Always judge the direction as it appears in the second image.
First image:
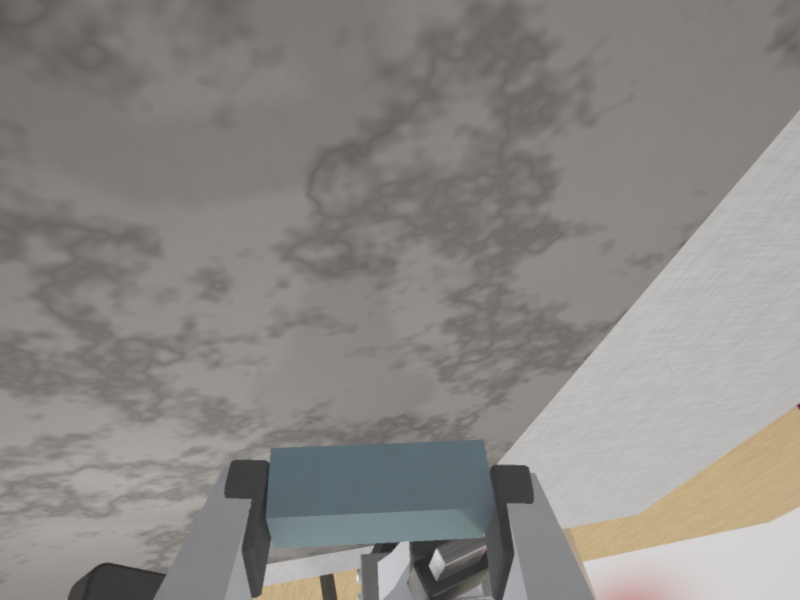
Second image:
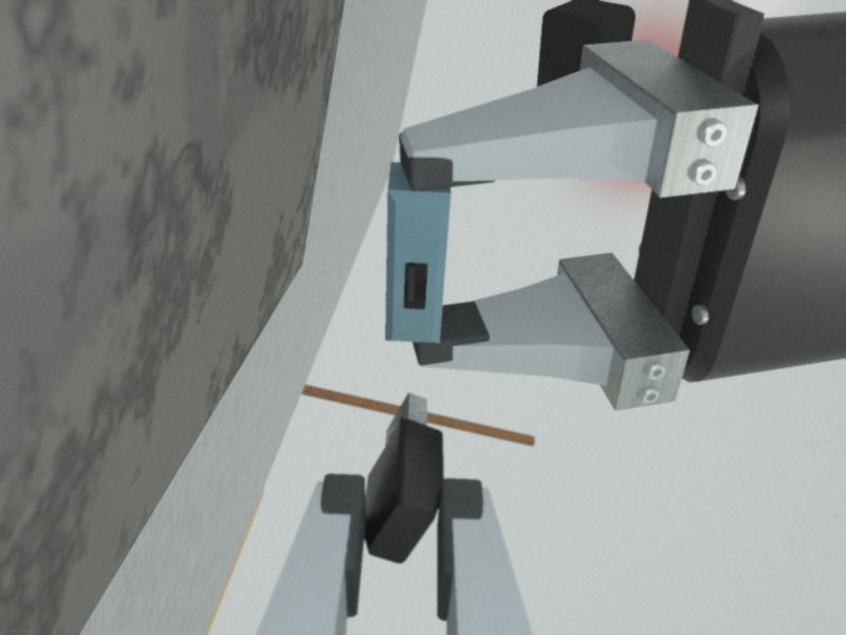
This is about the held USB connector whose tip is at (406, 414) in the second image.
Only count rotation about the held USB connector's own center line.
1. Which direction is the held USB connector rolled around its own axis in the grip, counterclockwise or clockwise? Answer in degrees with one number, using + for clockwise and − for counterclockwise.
22

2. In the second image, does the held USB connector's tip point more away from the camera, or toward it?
away

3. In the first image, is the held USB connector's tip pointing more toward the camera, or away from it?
toward
